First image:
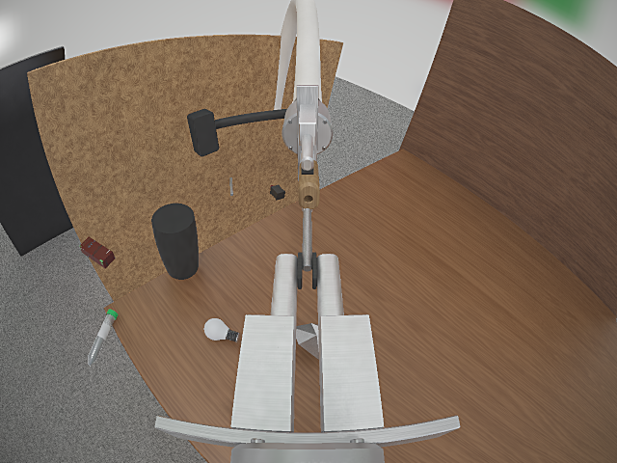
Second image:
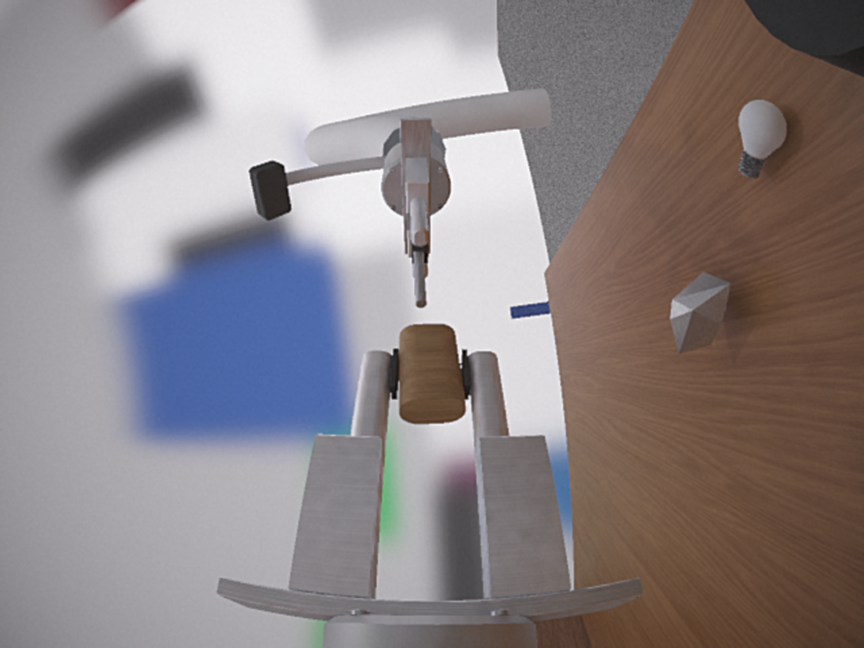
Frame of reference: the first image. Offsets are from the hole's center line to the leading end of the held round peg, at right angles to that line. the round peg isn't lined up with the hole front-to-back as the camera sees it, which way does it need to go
back, away from the camera
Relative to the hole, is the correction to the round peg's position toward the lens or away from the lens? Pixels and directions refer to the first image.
Away from the lens
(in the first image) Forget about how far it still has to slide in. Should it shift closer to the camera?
No
